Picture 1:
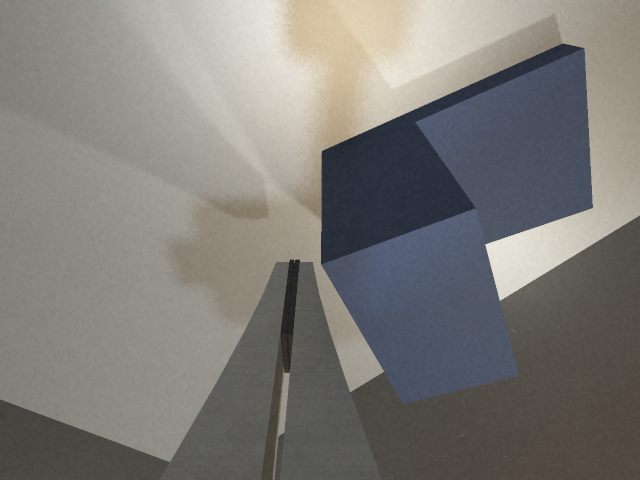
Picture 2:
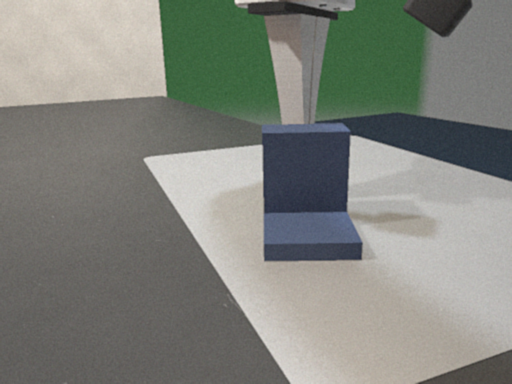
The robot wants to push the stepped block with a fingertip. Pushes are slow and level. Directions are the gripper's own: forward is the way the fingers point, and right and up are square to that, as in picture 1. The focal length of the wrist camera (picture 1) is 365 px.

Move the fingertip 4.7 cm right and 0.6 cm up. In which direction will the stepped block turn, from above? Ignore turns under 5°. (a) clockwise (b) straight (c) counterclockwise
c

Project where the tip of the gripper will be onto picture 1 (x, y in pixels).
(435, 263)
